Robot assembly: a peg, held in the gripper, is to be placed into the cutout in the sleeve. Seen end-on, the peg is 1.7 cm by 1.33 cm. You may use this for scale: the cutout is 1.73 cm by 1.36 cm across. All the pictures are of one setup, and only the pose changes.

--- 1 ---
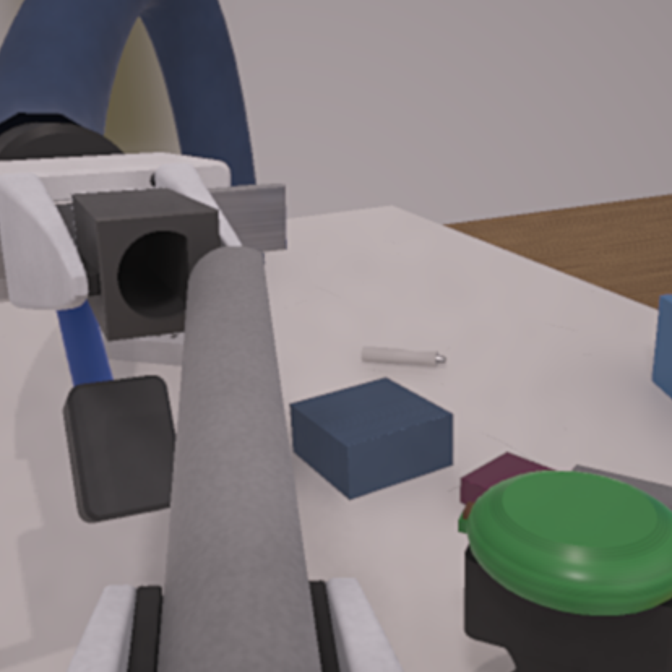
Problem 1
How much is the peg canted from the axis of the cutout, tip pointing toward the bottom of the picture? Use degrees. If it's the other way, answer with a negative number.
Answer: -12

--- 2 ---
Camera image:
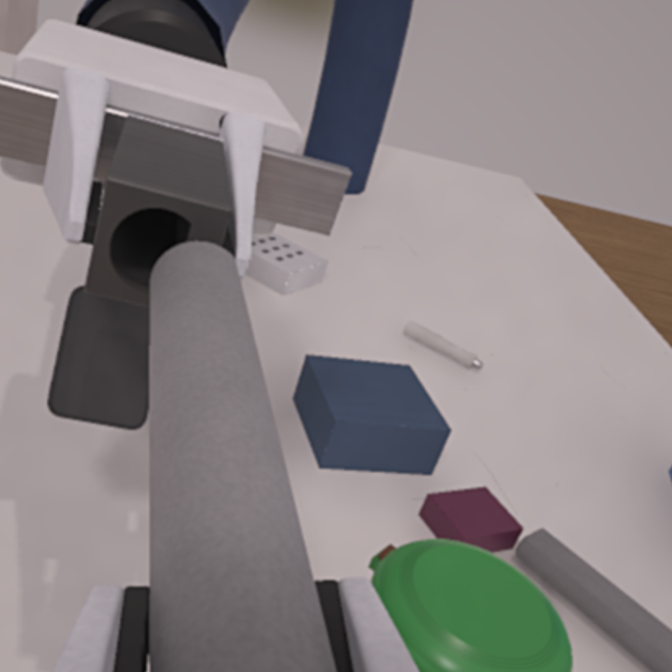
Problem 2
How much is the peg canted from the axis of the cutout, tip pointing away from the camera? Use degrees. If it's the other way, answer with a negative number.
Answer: 0
